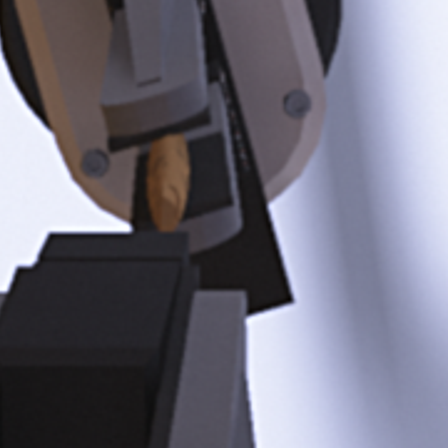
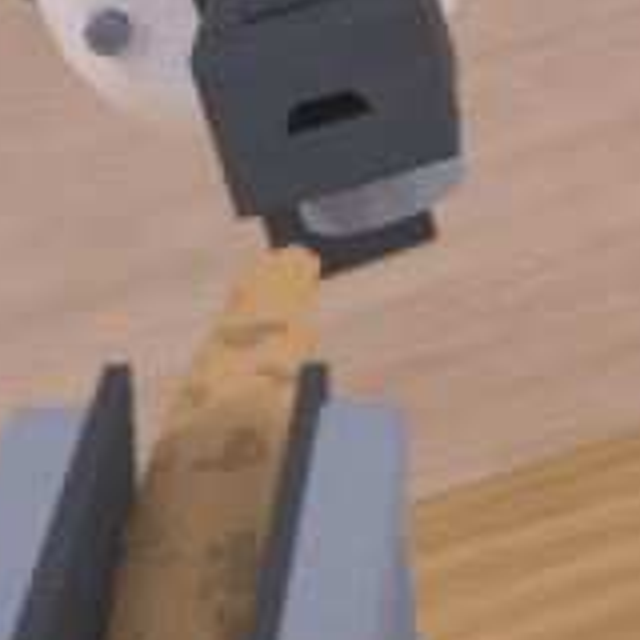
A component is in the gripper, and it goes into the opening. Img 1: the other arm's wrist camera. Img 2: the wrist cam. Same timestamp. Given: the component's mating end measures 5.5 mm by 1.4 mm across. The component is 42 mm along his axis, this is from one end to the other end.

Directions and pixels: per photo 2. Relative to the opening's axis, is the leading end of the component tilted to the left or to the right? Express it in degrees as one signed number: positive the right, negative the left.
3
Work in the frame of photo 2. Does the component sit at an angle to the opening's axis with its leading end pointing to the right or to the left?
Right
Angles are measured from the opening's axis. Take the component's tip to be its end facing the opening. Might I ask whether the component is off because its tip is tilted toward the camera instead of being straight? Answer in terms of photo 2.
Yes
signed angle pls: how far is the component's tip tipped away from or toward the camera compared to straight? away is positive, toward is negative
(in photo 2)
-8°
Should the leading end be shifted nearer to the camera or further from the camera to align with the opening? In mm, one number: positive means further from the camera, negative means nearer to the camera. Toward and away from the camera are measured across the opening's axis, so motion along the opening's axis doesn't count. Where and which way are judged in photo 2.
0.1
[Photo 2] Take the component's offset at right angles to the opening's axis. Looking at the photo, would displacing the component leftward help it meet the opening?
No
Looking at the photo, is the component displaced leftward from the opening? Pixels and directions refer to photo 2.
Yes
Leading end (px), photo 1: [167, 222]
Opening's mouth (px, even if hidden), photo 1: [120, 321]
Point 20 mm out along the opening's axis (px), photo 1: [148, 236]
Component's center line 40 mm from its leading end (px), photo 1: [168, 141]
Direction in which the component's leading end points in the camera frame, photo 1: [0.10, 0.01, -0.99]
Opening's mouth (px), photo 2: [325, 111]
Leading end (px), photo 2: [272, 263]
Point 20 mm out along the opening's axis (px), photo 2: [313, 215]
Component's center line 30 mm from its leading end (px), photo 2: [198, 579]
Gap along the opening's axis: 28.7 mm
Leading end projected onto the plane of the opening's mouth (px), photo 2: [295, 106]
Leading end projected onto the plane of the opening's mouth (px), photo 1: [131, 342]
